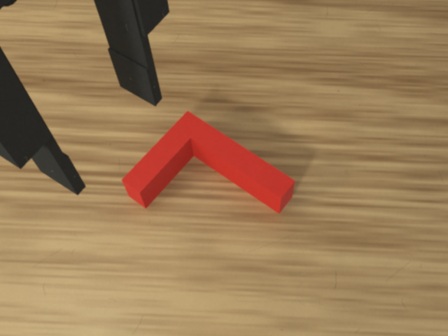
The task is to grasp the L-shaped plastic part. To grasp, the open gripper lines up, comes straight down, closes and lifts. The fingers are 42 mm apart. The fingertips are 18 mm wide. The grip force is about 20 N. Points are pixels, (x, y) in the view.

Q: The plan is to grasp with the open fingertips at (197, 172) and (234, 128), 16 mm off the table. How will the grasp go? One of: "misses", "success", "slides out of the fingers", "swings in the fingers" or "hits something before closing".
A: success
